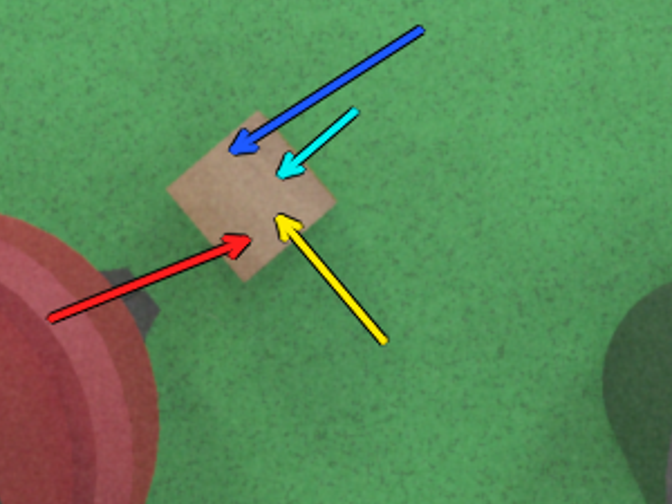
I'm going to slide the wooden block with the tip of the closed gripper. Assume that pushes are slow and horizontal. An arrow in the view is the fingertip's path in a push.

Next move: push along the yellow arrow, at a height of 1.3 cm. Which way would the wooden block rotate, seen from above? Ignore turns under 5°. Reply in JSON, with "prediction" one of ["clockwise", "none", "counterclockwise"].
{"prediction": "none"}
